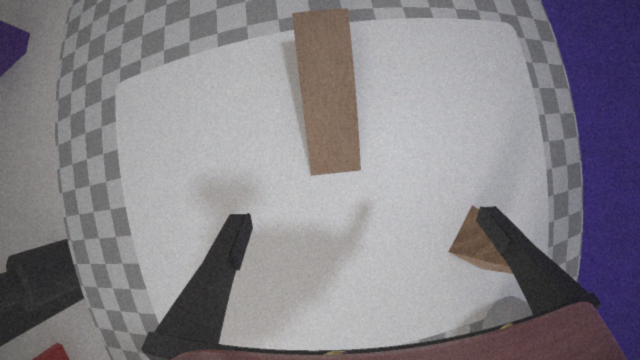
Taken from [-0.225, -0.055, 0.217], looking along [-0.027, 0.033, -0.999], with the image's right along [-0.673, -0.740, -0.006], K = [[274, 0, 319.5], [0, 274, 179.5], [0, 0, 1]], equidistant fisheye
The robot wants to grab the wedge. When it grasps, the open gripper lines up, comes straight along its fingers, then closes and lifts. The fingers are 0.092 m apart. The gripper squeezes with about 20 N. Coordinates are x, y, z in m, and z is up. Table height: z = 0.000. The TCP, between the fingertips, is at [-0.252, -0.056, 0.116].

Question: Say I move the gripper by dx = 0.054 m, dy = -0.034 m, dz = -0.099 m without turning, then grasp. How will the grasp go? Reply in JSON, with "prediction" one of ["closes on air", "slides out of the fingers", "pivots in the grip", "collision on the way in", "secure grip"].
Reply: {"prediction": "secure grip"}
